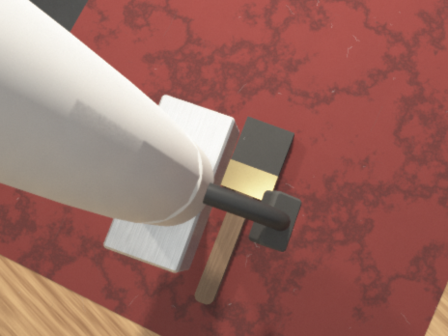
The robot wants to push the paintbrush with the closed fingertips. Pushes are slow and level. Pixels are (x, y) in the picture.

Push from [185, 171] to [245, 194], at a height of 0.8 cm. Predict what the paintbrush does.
It slides along with almost no turn.
